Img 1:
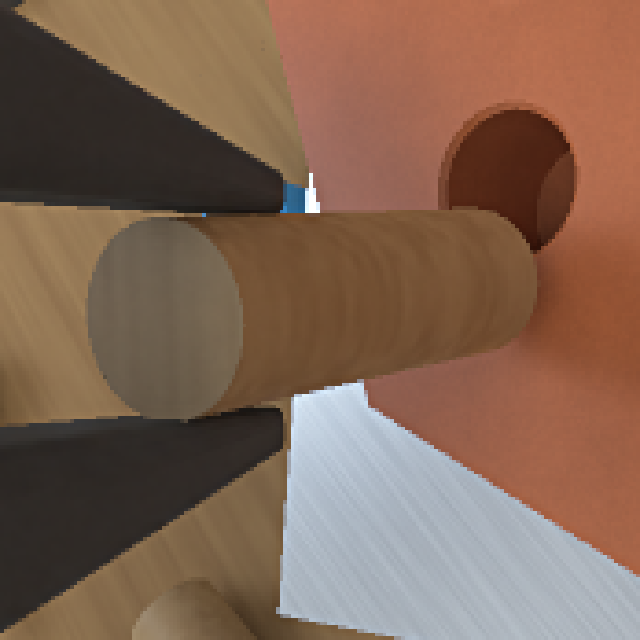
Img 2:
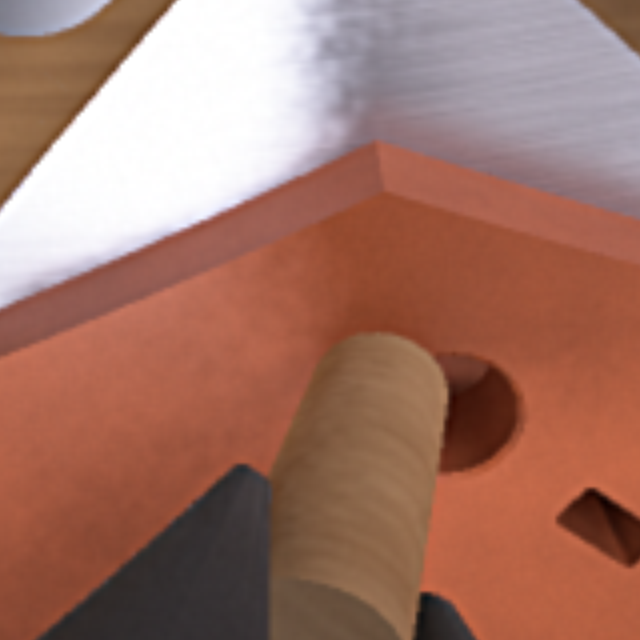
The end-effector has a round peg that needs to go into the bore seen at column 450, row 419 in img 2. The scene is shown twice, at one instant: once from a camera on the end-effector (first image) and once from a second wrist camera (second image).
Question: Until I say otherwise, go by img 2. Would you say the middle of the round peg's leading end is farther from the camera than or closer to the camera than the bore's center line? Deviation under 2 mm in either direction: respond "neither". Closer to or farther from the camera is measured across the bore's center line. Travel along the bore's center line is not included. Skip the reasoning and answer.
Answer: Closer
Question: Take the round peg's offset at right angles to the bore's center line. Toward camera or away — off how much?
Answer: 10.9 mm toward the camera.
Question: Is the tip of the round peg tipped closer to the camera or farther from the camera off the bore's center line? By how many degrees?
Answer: 4° farther
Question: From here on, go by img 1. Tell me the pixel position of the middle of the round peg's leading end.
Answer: [473, 281]
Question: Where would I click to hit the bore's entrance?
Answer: [505, 183]
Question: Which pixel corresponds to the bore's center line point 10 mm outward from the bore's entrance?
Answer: [467, 172]
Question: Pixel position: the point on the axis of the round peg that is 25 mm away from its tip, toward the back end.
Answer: [371, 293]
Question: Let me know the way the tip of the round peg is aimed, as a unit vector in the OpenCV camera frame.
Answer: [0.46, -0.07, 0.88]
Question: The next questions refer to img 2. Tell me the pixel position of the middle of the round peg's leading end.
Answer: [378, 394]
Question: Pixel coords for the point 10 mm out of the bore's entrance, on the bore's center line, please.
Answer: [457, 452]
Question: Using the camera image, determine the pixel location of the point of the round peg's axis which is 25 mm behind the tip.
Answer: [354, 478]
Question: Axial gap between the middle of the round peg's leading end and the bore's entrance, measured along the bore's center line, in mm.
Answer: 7.7 mm
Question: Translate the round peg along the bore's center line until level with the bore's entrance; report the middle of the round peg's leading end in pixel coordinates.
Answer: [376, 370]
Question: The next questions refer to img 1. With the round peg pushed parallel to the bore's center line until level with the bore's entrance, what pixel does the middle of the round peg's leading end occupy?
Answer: [503, 285]
